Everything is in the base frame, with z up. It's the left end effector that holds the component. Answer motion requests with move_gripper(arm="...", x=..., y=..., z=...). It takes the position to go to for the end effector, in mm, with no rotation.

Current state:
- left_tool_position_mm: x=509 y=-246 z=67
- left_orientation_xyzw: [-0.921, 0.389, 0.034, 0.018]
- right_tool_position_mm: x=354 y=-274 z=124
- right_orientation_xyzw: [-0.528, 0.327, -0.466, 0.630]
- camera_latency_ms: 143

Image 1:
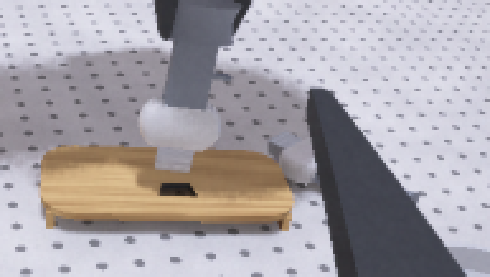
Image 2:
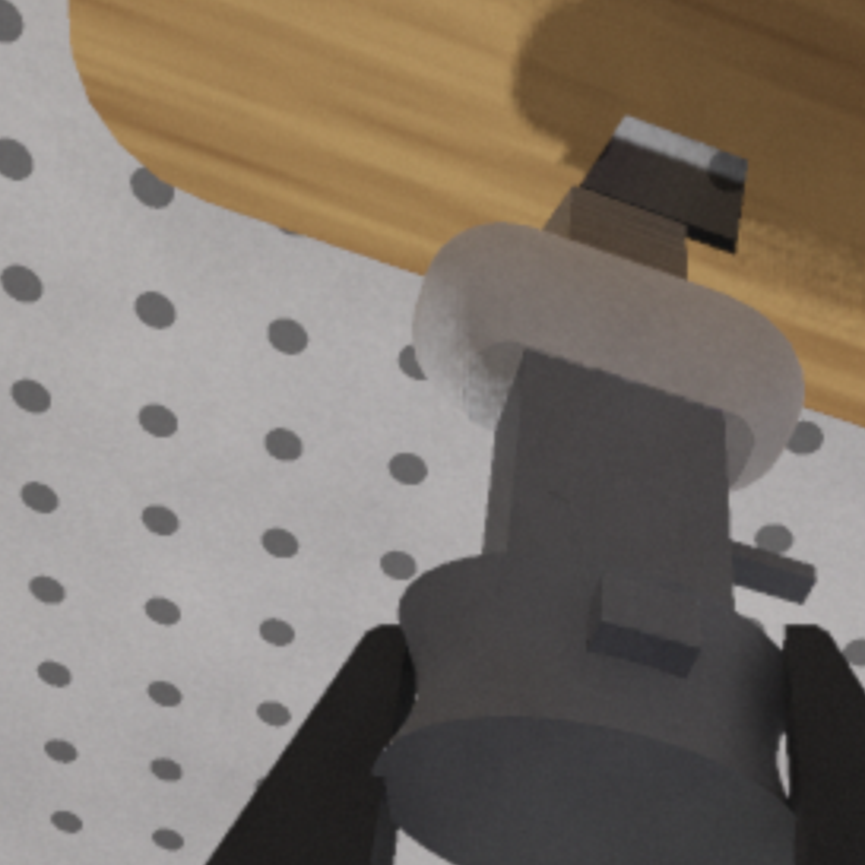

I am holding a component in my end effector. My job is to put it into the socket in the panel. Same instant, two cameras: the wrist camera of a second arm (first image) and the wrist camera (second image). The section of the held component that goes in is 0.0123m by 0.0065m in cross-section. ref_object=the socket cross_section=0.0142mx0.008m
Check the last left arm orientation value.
[-0.921, 0.389, 0.034, 0.018]

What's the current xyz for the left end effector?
x=509 y=-246 z=67
